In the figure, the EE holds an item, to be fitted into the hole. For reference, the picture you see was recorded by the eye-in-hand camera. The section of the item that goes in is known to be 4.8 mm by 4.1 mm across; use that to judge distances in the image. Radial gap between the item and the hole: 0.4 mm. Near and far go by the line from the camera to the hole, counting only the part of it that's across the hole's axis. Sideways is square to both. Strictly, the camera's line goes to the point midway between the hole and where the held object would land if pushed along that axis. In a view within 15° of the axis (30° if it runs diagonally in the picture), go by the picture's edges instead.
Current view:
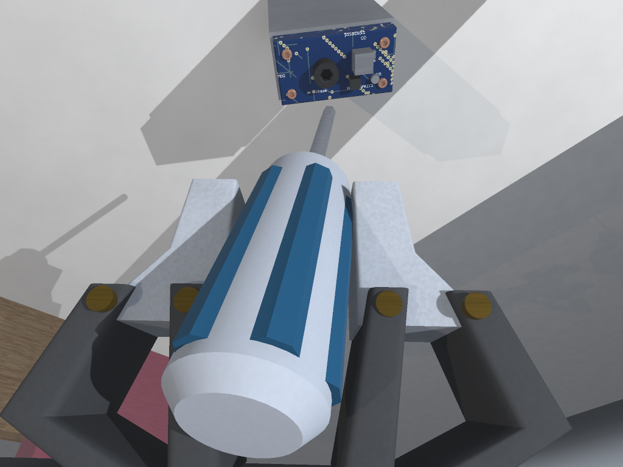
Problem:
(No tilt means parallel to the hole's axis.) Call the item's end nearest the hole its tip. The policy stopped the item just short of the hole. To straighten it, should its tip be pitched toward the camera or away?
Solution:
Its tip should be pitched toward the camera.
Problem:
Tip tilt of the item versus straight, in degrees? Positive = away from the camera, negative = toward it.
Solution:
+10°
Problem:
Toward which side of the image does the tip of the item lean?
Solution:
Right
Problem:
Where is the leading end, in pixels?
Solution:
(329, 111)
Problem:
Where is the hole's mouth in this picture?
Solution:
(326, 75)
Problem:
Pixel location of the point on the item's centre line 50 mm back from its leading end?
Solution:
(312, 170)
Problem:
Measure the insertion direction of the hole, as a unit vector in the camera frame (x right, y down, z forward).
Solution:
[-0.10, -0.67, 0.73]
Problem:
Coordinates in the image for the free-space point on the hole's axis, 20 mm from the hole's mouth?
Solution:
(332, 92)
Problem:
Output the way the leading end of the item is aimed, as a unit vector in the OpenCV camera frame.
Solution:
[0.13, -0.59, 0.79]
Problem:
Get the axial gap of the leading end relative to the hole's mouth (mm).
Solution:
37.5 mm
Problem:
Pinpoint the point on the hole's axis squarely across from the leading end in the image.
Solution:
(339, 110)
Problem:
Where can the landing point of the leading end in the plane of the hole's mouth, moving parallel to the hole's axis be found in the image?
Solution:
(318, 76)
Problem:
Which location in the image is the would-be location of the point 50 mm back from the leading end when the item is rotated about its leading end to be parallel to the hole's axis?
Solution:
(353, 187)
